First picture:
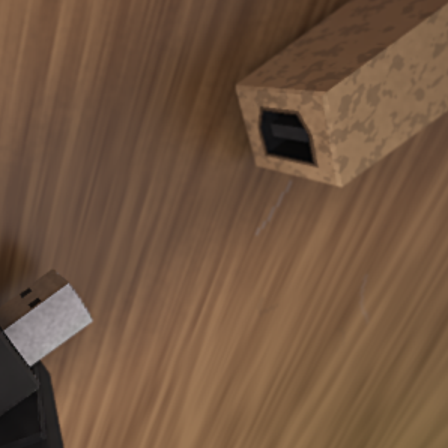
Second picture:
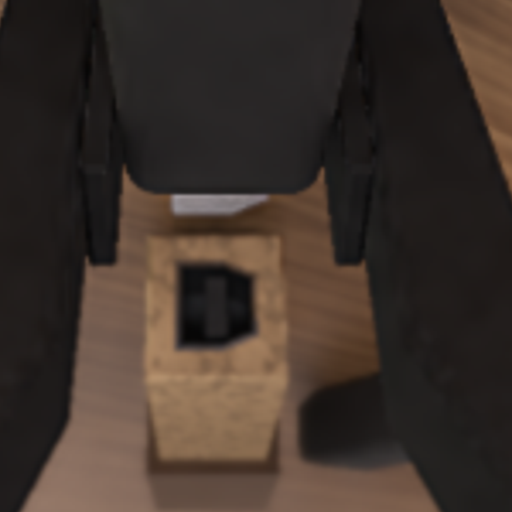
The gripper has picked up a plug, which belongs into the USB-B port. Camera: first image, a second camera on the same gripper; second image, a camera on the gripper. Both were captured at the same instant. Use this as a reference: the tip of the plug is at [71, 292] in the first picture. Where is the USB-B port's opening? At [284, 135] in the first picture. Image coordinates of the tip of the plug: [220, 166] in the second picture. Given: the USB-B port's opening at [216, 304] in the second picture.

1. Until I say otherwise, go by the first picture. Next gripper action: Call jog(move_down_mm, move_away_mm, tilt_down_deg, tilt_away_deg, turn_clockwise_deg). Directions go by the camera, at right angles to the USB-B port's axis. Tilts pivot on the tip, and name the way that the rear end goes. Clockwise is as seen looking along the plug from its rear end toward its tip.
jog(-0.1, 0.0, 0, 0, 0)
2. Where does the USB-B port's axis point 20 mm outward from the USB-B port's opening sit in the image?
[174, 215]
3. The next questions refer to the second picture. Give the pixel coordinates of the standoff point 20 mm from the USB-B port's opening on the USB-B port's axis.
[218, 244]
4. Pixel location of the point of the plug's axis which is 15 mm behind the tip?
[223, 81]
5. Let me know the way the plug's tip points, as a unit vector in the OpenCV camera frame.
[0.00, 0.53, 0.85]
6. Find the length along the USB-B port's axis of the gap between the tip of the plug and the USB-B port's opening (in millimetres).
39.2
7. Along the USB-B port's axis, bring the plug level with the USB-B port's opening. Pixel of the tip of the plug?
[215, 305]
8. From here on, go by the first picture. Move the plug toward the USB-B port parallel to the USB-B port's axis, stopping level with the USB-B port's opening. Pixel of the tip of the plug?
[285, 136]
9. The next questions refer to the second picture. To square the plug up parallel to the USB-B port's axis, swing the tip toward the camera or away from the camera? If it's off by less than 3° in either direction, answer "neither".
neither
